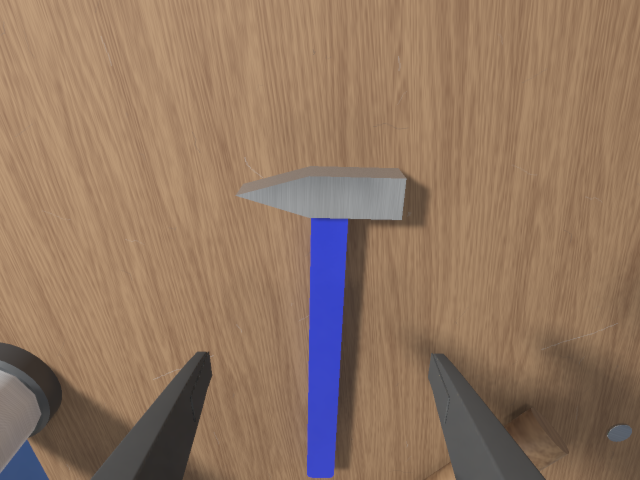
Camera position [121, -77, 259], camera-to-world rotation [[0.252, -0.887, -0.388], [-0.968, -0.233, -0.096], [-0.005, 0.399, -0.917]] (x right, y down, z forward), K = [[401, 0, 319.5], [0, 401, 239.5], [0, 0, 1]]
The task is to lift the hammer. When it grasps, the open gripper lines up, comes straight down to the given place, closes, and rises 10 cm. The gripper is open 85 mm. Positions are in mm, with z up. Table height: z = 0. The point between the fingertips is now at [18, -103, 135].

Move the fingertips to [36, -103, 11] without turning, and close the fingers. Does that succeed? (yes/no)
no
